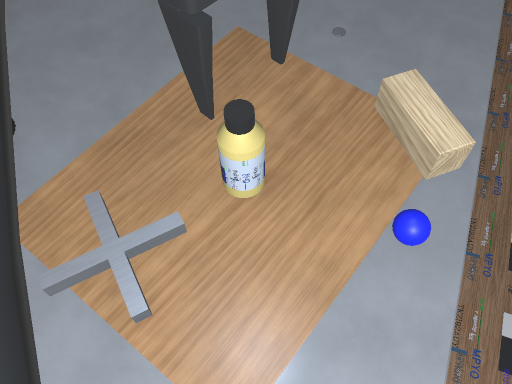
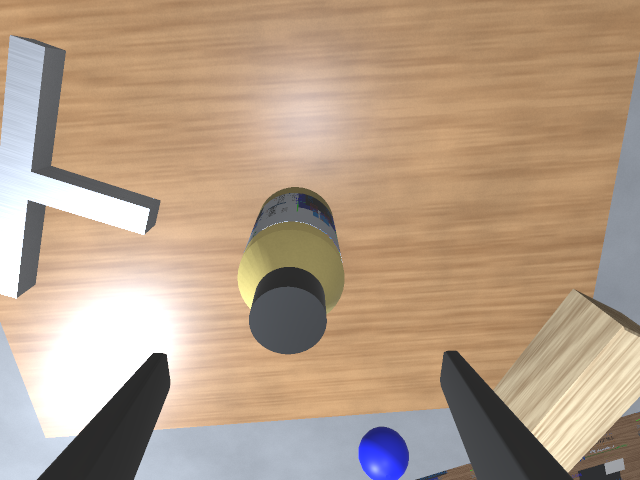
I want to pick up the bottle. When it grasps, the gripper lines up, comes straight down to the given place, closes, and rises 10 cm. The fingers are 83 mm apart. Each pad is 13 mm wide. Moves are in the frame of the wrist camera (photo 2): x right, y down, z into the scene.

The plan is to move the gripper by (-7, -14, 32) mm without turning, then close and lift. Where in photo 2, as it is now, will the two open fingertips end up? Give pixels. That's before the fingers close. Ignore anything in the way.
(182, 306) and (400, 305)

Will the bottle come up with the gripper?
Yes.

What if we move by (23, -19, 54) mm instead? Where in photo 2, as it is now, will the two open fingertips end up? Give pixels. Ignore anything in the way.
(267, 285) and (457, 284)

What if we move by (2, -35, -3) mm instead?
(172, 254) and (452, 254)

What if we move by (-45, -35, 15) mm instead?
(51, 252) and (297, 252)

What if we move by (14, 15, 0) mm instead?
(216, 418) and (488, 414)

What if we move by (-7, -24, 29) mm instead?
(179, 280) and (400, 280)

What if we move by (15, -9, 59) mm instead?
(251, 307) and (436, 306)

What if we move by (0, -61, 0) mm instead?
(168, 166) and (441, 168)
